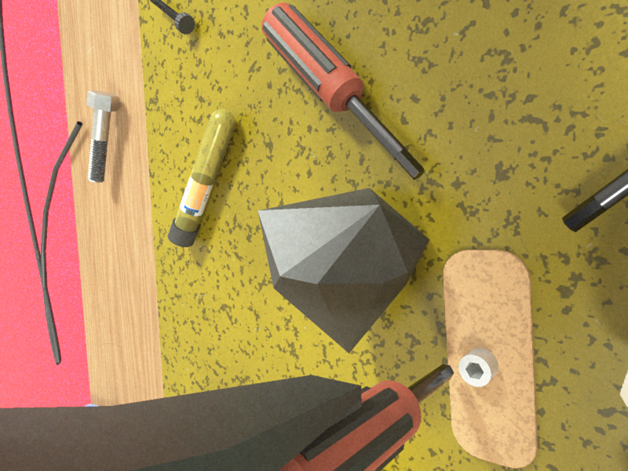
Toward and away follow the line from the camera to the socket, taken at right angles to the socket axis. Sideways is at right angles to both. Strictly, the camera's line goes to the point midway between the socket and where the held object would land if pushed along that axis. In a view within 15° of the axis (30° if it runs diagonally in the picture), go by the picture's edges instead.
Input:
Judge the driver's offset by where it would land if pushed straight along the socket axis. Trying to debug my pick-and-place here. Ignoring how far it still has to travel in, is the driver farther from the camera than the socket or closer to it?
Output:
Farther

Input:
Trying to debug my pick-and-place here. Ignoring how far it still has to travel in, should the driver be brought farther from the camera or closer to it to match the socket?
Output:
Closer

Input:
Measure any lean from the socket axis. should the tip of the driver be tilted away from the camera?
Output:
no
